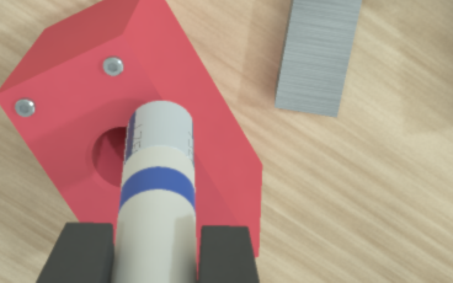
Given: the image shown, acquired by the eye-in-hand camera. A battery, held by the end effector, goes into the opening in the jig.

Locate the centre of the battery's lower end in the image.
(160, 126)
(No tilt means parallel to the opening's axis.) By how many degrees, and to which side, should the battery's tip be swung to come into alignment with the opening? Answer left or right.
9.1 degrees, right
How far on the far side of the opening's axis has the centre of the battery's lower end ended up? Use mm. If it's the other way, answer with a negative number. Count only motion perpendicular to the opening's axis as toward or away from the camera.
-15.8
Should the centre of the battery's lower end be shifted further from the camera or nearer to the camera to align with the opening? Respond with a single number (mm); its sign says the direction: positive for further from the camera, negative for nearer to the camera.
15.8
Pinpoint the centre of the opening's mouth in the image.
(126, 161)
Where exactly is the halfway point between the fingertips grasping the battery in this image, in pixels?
(157, 257)
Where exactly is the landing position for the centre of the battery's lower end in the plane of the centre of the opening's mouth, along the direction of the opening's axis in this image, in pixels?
(165, 111)
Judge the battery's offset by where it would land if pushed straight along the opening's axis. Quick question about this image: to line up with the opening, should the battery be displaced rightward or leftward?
It should be displaced leftward.
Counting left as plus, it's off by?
-5.0 mm
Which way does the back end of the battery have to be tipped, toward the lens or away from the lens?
Toward the lens
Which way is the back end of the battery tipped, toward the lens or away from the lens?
Away from the lens
